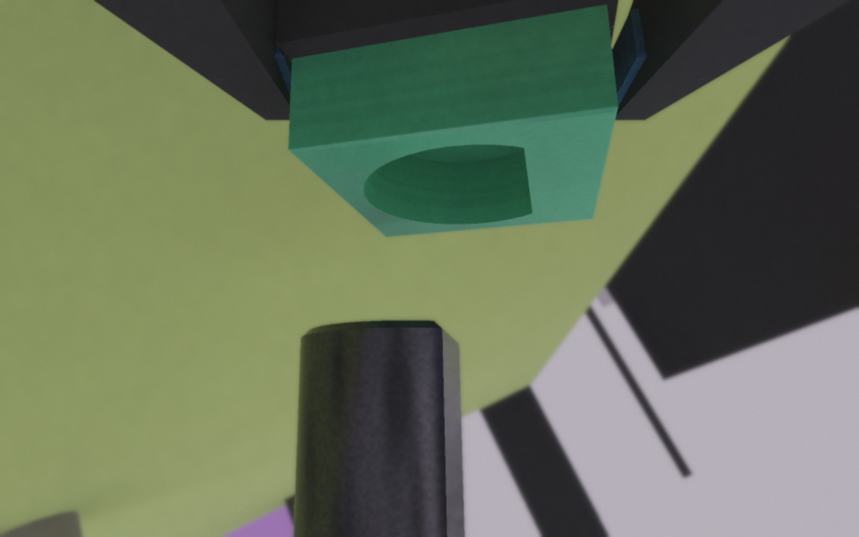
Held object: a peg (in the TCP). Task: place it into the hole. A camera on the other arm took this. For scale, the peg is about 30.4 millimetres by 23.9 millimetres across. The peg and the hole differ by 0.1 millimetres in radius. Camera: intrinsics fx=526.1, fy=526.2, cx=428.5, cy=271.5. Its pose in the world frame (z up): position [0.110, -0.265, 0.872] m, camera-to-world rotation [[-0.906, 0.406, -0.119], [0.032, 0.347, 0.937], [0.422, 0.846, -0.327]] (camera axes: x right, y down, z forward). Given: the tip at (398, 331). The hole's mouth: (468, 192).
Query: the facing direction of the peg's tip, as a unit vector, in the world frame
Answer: [-0.41, -0.13, -0.90]

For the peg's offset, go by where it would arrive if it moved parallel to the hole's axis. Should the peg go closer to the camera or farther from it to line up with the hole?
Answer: Closer

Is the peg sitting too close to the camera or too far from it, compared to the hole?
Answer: Too far

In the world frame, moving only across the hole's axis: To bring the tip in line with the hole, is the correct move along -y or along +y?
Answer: -y

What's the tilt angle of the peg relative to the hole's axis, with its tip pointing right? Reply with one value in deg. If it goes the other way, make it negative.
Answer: 0

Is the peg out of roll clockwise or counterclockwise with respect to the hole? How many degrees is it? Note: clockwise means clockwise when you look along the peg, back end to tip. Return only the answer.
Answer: clockwise, 5°

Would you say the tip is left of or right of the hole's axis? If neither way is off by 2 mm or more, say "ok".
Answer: left

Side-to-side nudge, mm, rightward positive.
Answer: 11.2 mm
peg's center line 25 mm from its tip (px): (398, 498)
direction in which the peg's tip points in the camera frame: [-0.02, -0.97, 0.22]
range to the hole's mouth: 7.8 cm
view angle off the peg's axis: 84°
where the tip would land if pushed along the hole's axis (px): (397, 219)
